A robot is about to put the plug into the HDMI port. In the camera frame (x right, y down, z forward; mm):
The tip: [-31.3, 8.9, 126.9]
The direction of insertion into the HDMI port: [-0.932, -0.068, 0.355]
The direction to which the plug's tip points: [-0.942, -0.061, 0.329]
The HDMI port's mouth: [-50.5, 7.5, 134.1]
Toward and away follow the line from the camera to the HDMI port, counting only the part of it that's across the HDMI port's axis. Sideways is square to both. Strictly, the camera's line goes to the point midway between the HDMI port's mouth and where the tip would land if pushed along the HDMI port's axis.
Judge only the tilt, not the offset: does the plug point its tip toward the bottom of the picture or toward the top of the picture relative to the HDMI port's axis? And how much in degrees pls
Down, 1 deg
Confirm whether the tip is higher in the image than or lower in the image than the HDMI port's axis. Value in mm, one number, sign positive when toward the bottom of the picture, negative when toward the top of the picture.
0
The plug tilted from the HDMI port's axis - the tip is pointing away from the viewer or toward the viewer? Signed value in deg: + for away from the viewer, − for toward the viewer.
-2
